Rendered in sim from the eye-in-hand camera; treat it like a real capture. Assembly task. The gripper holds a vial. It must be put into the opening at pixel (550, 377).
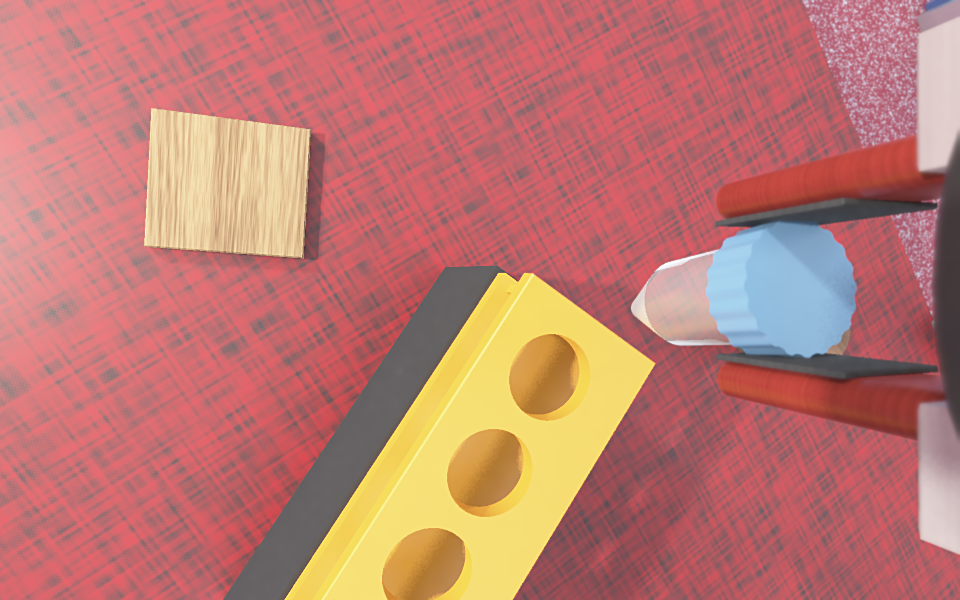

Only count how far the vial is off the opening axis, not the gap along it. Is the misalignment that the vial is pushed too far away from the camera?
Yes

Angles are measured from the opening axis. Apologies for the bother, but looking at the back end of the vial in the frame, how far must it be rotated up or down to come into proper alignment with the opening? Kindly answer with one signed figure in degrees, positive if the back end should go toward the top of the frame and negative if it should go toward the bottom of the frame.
-8°

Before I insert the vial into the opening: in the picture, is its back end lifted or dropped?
Lifted

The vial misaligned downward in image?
No

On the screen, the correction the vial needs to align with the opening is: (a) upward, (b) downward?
(b) downward

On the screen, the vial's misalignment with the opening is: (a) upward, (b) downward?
(a) upward
